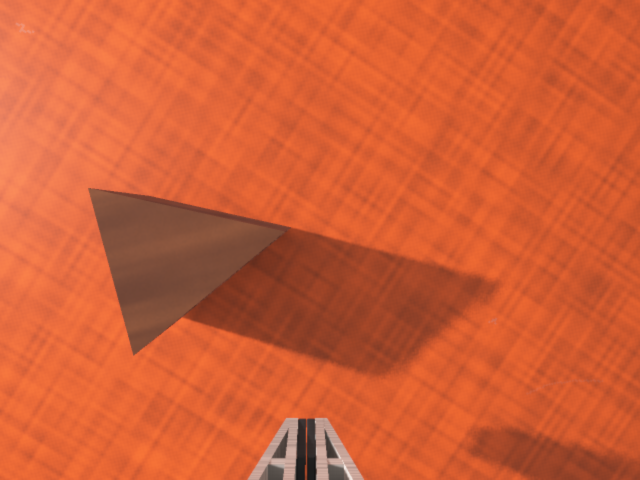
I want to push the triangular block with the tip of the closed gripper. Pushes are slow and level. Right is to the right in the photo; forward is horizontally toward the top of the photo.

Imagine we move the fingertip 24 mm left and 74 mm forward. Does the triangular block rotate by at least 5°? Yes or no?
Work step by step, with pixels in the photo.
The push goes from (306, 434) to (219, 177).
In the photo, it goes mostly up.
The center of mass is at (191, 252). Projected to the push's height, it's at (175, 257).
The push's line passes right of the center of mass.
Pushing up, right of the center of mass, turns it counterclockwise.
Answer: Yes

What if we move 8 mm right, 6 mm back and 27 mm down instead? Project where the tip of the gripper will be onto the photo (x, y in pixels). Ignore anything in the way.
(329, 410)

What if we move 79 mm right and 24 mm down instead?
(532, 395)

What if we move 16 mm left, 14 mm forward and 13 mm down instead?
(255, 370)

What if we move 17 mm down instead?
(306, 407)

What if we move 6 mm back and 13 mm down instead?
(306, 430)

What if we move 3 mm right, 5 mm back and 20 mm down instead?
(315, 419)
